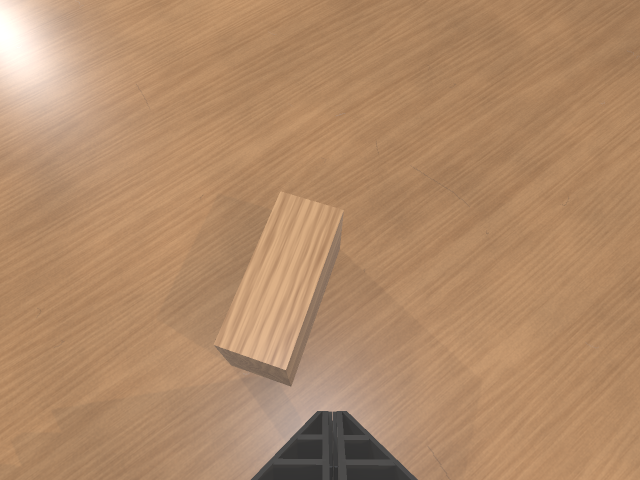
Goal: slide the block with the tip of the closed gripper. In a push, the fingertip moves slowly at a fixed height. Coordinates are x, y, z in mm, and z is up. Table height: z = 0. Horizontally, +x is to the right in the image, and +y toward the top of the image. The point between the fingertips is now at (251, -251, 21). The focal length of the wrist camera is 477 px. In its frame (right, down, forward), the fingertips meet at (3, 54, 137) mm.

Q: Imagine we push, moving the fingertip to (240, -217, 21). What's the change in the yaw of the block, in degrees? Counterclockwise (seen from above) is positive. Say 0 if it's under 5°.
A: -20

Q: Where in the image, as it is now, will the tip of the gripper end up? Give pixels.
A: (296, 313)
